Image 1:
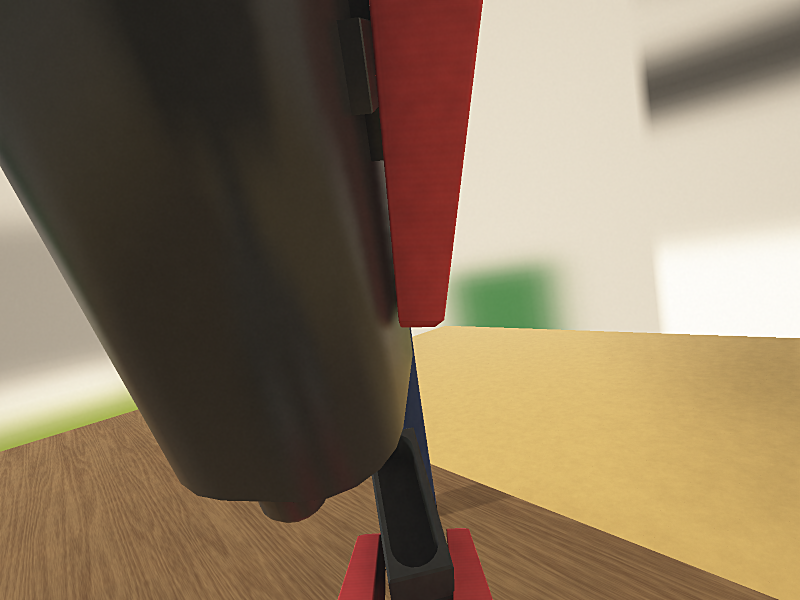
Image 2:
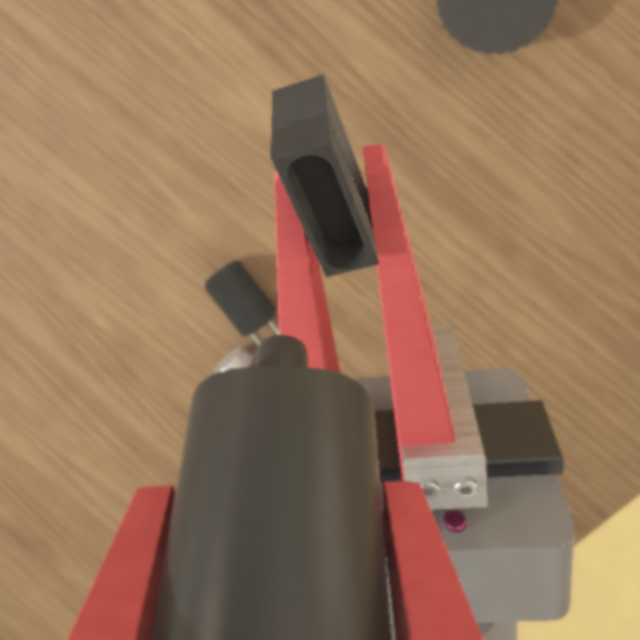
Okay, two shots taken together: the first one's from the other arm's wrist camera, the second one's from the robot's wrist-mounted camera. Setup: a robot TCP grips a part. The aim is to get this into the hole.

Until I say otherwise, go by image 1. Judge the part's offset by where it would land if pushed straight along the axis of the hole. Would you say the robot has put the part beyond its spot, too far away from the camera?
No
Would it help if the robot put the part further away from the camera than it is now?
Yes
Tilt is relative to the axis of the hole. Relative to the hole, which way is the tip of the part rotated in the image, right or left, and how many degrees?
Right, 2 degrees
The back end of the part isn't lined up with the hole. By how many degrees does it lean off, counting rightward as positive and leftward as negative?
-2°
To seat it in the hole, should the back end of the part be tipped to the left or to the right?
right
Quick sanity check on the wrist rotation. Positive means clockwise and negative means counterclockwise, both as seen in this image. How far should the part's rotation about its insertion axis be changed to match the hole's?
-17°
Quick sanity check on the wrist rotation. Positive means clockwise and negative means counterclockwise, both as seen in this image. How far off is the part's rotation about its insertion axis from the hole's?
17°
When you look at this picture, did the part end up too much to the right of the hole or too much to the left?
left
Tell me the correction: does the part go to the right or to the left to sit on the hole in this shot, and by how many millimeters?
To the right, 11.1 millimeters
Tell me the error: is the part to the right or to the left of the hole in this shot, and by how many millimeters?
To the left, 11.1 millimeters
